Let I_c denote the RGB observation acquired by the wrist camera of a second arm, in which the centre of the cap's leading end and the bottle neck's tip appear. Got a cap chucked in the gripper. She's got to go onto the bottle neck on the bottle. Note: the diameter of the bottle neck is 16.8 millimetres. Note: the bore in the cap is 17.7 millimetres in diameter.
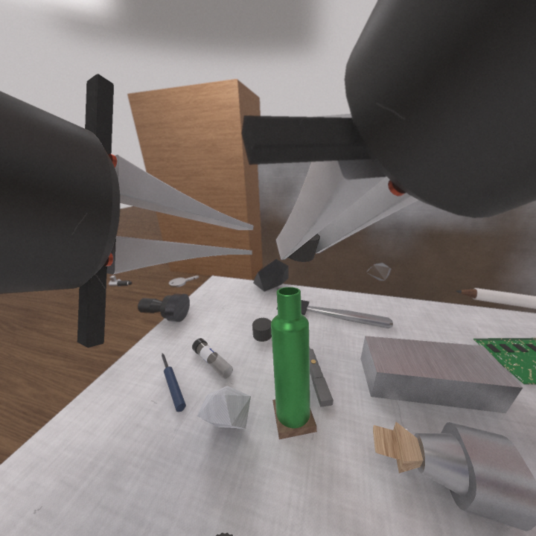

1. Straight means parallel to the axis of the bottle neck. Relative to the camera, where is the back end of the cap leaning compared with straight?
Toward the camera

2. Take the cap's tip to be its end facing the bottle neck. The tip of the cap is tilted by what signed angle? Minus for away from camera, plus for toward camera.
-15°

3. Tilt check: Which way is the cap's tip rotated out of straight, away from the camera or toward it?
The tip is rotated 15° away from the camera.

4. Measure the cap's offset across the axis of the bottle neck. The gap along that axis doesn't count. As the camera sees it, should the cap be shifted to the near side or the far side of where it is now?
the near side

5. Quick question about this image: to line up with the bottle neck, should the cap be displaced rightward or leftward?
It should be displaced leftward.

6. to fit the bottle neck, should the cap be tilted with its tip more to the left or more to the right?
right
